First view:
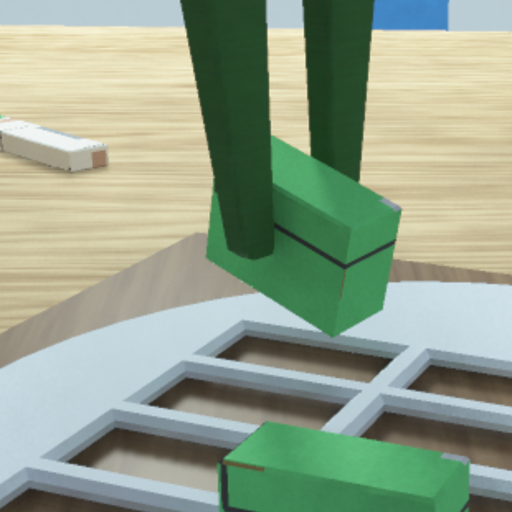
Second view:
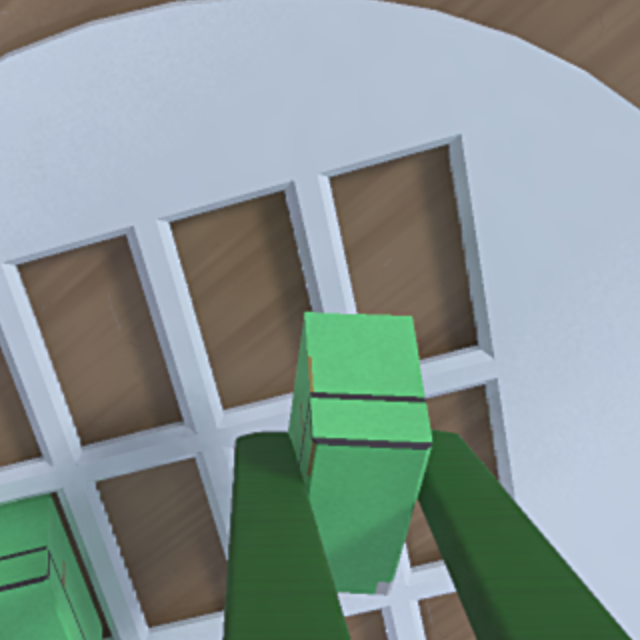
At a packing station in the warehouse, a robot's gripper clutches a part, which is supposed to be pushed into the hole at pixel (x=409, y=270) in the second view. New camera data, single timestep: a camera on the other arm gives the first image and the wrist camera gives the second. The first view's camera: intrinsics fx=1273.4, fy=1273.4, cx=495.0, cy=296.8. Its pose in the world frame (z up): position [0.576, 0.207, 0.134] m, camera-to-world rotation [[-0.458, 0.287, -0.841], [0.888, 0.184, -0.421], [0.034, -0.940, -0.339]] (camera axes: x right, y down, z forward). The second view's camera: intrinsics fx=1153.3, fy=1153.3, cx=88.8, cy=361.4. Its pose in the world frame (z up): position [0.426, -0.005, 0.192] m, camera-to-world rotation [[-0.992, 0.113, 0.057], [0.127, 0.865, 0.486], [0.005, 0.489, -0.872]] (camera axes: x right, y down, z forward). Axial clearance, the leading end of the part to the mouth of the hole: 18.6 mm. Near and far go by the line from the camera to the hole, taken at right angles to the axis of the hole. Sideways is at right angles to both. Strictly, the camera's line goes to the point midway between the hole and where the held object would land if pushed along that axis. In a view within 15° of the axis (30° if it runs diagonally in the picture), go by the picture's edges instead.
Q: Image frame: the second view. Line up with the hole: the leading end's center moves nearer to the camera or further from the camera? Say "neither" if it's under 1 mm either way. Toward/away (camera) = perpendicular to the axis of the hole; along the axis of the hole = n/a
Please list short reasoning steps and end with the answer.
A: The second view: leading end at [342, 393], hole at [409, 270]
The first view: leading end at [293, 286], hole at [302, 349]
Let g be the gap along the axis, d the offset away from the second view's camera, and s the offset to the right in the second view
s ≈ -15.6 mm
In the second view it looks 10.0 mm out along the axis: 0.49 g + 0.87 d + 0.08 s = 10.0
In the first view it looks 11.3 mm out along the axis: 0.93 g - 0.09 d + 0.37 s = 11.3
Solving: g = 18.6 mm, d = 2.5 mm
So: nearer
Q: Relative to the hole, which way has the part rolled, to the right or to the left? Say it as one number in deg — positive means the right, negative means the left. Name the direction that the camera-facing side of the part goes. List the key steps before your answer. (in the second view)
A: Across its leading end, its midline runs from [297, 391] to [388, 395]
Matched to the hole, that would run from [297, 400] to [388, 387]
So it's rolled about 16° to the right
So: 16
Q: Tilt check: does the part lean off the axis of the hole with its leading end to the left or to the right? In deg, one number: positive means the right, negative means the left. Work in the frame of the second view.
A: 12
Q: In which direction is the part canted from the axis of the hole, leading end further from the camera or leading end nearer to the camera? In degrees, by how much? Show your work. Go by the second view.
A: Leading end at [342, 393]
20 mm back along its center line: [353, 511]
If it were straight, that would be at [375, 479]
The difference has a component of 25.7 px further from the camera
At about 6.63 px/mm, that's 25.7 / 6.63 = 3.9 mm
Its back end leans asin(3.9 / 20) = 11° that way, so its leading end points nearer to the camera
So: 11 degrees nearer
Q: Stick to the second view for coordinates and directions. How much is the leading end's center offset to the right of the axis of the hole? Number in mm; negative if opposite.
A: -15.6
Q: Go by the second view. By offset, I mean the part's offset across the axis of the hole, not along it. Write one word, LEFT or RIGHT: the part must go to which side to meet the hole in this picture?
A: RIGHT
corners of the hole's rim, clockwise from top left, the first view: [202, 352], [245, 323], [400, 347], [366, 379]
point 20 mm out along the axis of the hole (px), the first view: [300, 251]
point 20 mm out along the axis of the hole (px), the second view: [447, 335]
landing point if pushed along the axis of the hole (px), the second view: [317, 329]
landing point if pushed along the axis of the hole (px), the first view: [295, 382]
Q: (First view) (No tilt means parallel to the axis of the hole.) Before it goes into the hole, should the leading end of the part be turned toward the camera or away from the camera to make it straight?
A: toward
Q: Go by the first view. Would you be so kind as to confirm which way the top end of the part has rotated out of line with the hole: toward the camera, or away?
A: Toward
